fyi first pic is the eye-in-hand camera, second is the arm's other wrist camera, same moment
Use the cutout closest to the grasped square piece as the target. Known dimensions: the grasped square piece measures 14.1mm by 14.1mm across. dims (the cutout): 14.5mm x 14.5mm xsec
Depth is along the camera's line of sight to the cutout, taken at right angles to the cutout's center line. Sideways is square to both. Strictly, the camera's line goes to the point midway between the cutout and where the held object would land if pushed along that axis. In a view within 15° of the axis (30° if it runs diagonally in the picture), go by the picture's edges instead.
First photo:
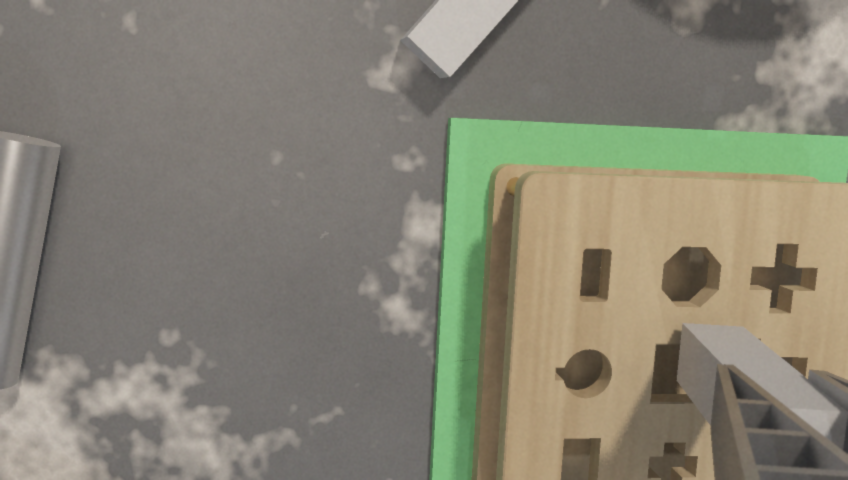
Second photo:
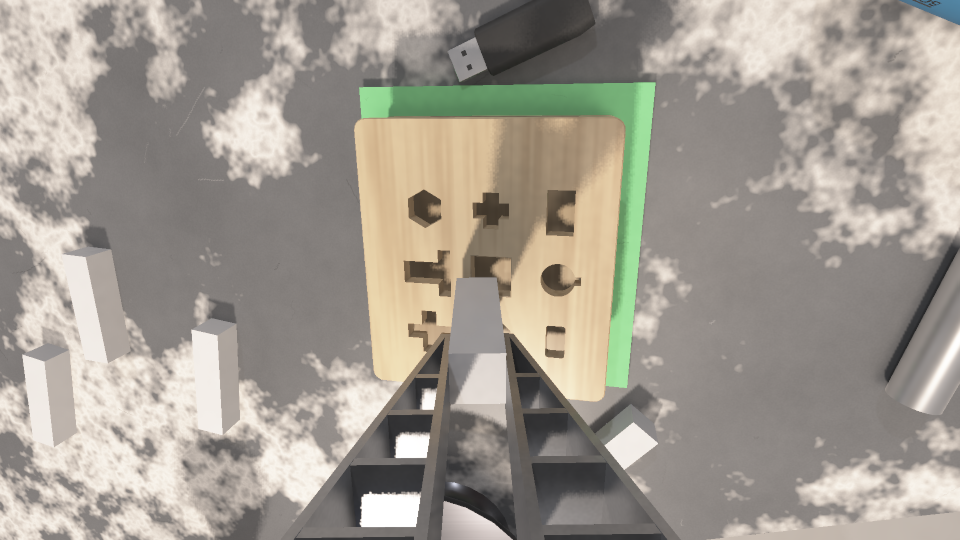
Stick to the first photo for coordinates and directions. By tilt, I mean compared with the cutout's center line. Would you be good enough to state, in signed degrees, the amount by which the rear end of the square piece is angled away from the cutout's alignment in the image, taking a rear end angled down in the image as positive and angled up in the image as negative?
+6°
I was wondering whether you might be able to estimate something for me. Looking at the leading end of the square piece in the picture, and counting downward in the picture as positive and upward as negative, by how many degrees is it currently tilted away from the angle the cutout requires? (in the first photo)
-6°
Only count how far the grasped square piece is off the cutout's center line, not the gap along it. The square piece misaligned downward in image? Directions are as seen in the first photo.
No
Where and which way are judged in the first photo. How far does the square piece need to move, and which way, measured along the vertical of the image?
7.6 mm toward the bottom
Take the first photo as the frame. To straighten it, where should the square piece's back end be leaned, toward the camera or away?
It should be leaned away from the camera.
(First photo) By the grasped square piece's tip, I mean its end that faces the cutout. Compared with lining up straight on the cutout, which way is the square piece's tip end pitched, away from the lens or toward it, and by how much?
Away from the lens, 10°
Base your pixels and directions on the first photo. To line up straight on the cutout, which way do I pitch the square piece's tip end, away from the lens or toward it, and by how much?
Toward the lens, 10°
